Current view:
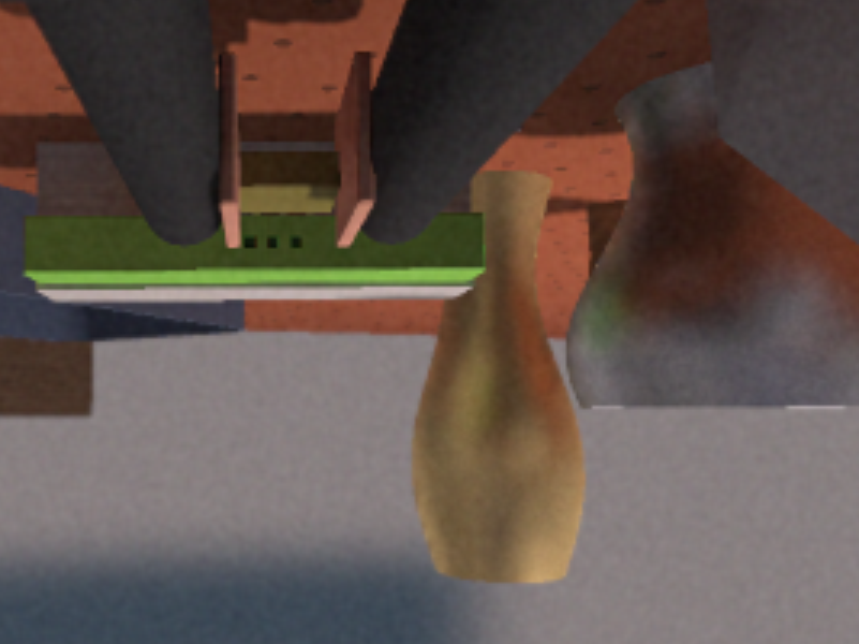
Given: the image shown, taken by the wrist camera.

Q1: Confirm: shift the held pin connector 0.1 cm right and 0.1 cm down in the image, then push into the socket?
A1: Not yet. That move goes the wrong way. Shift the held pin connector 0.1 cm left and 0.1 cm down in the image. Then guide it straight in.
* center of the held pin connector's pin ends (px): (283, 210)
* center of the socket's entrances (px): (273, 241)
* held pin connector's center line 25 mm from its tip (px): (288, 174)
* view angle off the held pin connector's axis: 13°
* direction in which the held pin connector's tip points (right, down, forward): [0.00, 0.10, 1.00]
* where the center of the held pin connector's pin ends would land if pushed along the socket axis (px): (279, 236)
